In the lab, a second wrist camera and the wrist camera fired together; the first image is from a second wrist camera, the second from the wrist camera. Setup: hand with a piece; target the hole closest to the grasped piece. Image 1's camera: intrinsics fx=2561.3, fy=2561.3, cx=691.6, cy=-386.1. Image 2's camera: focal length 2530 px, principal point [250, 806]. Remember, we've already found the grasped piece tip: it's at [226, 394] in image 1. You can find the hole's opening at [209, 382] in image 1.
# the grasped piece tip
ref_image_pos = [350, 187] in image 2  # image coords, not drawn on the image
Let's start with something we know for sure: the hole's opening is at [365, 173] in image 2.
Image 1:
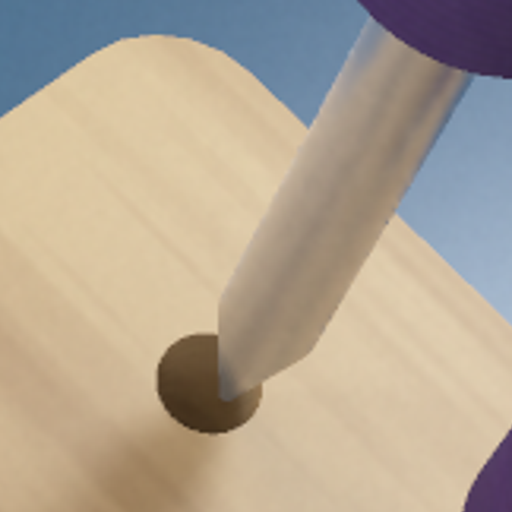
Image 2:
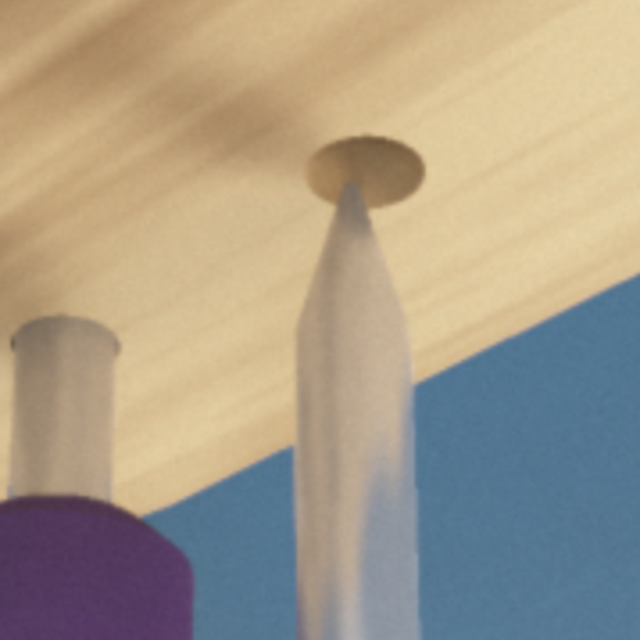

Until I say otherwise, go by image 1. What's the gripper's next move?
Move the piece 0.1 cm to the left. Then slide it straight in.
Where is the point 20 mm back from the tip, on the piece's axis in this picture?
[340, 191]
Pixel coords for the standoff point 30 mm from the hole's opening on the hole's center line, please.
[386, 61]
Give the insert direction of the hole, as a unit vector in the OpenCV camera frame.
[-0.38, 0.67, 0.63]
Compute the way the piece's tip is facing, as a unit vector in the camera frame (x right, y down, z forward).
[-0.38, 0.67, 0.63]
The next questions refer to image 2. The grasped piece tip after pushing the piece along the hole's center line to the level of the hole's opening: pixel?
[350, 184]
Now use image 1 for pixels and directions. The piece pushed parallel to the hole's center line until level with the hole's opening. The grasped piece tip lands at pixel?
[226, 395]
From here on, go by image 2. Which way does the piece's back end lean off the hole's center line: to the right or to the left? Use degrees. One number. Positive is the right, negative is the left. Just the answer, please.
0.0
